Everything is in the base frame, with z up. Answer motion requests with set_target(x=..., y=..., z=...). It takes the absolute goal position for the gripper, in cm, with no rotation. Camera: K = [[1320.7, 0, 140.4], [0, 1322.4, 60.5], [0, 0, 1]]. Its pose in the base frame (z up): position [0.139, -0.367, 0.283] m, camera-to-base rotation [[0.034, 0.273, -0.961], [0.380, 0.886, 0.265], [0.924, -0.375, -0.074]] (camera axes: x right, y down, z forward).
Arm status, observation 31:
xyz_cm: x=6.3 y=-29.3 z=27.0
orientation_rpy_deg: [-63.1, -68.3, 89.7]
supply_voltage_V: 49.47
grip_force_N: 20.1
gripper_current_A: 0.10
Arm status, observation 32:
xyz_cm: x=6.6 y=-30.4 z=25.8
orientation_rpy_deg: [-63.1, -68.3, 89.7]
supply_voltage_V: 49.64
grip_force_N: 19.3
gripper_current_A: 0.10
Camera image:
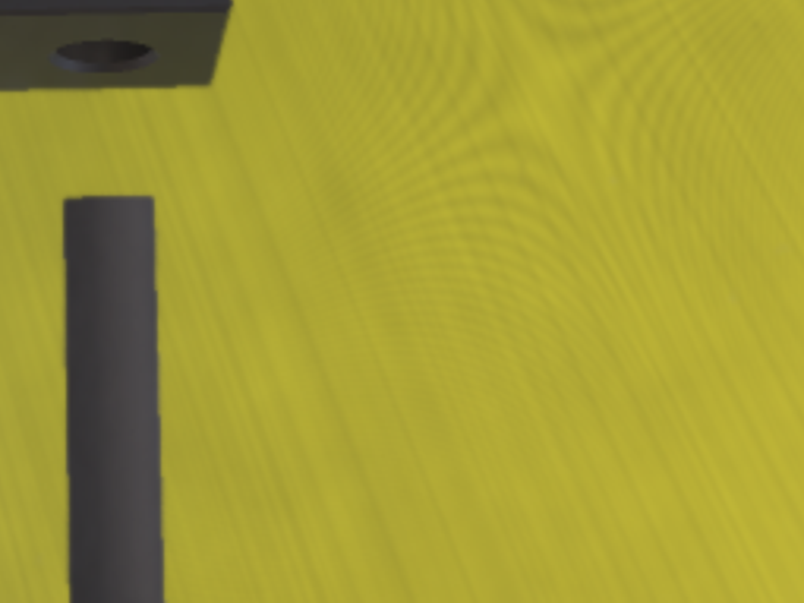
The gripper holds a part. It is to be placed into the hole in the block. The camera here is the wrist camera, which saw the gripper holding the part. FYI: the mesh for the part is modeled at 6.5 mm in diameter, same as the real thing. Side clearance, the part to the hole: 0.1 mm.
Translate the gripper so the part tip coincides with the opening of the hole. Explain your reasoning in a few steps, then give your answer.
Now at x=6.6 y=-30.4 z=25.8
Move by x=-0.3 y=-0.9 z=0.3
x: 6.6 - 0.3 = 6.3
y: -30.4 - 0.9 = -31.3
z: 25.8 + 0.3 = 26.1
Final answer: set_target(x=6.3, y=-31.3, z=26.1)

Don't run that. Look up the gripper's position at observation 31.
x=6.3 y=-29.3 z=27.0
